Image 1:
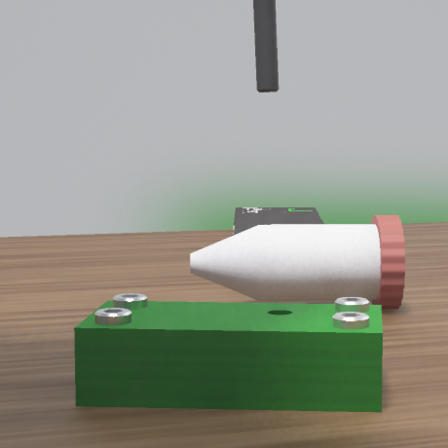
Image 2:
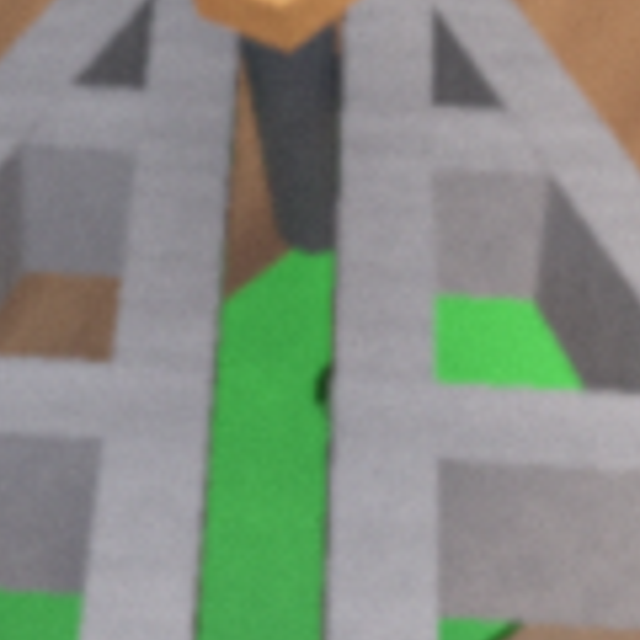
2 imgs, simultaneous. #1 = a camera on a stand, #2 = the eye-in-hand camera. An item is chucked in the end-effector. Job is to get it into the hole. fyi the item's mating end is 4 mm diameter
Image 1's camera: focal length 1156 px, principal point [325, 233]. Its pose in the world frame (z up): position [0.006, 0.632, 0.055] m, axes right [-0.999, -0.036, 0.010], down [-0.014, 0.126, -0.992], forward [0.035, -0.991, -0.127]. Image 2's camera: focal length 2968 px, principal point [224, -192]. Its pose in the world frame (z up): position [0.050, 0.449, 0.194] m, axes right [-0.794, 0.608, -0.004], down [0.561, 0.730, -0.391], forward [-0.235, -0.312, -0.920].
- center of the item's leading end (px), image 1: [267, 91]
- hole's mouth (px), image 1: [279, 312]
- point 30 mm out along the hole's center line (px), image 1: [280, 148]
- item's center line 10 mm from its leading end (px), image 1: [265, 36]
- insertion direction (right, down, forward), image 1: [-0.01, 0.99, 0.13]
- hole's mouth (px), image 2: [351, 392]
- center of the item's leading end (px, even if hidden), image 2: [315, 217]
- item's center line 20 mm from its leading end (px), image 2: [295, 90]
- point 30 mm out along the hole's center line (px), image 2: [372, 270]
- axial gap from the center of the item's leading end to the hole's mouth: 40.1 mm
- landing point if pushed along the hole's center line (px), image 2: [299, 390]
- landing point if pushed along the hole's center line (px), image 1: [267, 310]
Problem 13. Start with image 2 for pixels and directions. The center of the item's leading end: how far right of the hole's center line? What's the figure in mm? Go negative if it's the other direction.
-3.2
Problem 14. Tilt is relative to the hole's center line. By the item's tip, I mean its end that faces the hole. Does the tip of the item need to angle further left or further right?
Further left
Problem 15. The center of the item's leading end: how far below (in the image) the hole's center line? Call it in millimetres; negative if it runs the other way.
-0.1
